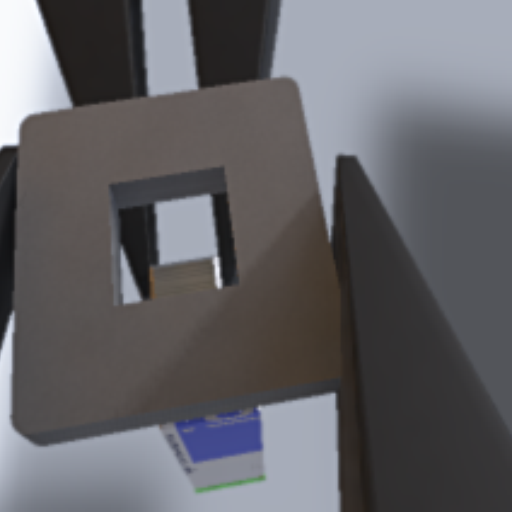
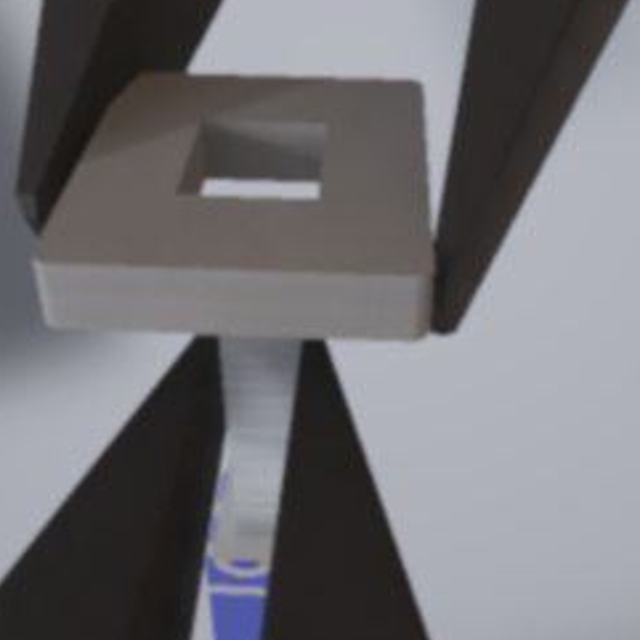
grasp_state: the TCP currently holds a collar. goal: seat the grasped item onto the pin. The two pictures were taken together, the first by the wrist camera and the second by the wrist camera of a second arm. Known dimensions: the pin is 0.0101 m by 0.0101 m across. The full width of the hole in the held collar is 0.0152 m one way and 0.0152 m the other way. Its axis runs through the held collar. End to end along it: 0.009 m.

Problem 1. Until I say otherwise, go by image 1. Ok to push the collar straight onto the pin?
Yes. It's lined up and straight, so slide it straight on.
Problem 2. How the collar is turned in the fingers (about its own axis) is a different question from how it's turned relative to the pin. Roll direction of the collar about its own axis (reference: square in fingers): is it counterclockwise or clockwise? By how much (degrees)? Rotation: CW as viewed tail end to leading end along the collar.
counterclockwise, 11°
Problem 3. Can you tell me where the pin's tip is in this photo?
(186,294)
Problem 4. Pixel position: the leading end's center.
(178,255)
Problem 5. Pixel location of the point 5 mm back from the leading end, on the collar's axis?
(174,242)
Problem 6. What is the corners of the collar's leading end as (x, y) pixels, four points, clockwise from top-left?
(33,143), (295,103), (352,390), (27,450)
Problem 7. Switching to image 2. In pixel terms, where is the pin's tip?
(264,289)
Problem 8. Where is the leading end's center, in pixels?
(258,218)
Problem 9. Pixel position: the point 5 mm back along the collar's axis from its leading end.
(256,183)
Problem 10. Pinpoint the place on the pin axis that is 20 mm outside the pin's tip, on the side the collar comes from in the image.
(257,155)
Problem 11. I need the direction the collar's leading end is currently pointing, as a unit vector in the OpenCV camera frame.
[-0.01, 0.87, 0.49]
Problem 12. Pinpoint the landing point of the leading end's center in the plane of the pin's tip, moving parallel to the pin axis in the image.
(262,297)
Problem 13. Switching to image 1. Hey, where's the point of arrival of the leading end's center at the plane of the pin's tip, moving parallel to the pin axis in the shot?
(185,283)
